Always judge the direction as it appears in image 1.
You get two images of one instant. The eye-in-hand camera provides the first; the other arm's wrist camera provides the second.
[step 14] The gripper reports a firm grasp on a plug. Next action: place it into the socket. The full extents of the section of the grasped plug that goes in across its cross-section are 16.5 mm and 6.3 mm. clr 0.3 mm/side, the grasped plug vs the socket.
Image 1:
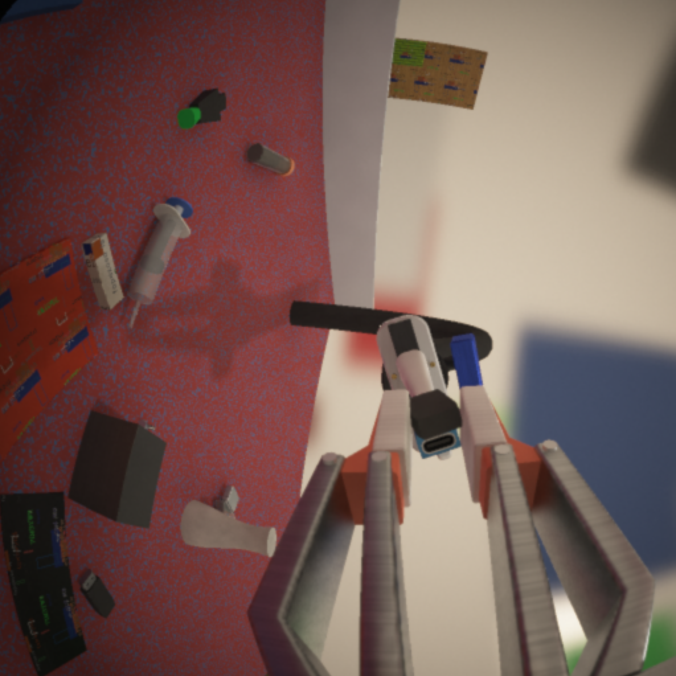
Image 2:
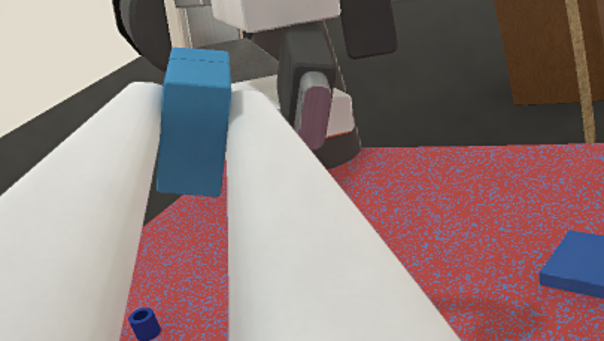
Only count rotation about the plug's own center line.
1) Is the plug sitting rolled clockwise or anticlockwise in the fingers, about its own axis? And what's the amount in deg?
anticlockwise, 13°
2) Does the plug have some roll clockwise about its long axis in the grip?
no
